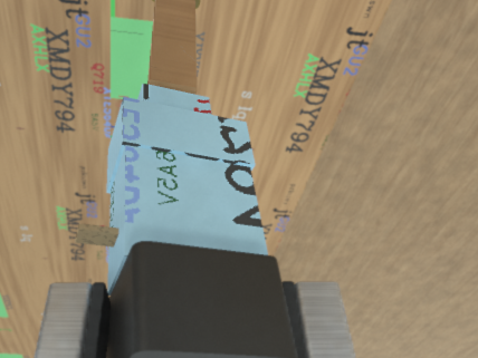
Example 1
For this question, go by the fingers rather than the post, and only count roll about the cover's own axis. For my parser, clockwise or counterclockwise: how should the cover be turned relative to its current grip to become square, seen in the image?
counterclockwise
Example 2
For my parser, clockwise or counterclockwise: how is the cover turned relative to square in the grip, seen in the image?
clockwise
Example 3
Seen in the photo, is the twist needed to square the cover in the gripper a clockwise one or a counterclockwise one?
It's a counterclockwise twist.
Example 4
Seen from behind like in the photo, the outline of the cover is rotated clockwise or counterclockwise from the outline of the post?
clockwise
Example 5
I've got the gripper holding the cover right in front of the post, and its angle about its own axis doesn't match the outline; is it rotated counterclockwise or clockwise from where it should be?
It's rotated 7° clockwise from where it should be.
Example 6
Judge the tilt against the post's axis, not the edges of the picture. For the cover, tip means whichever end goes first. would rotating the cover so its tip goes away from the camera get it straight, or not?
yes
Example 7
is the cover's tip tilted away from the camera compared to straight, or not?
no
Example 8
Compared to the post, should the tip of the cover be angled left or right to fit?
Right.
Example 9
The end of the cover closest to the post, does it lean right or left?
It leans left.
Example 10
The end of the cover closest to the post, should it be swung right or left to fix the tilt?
It should be swung right.
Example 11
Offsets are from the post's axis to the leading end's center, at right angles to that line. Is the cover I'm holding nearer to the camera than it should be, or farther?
It's nearer than it should be.
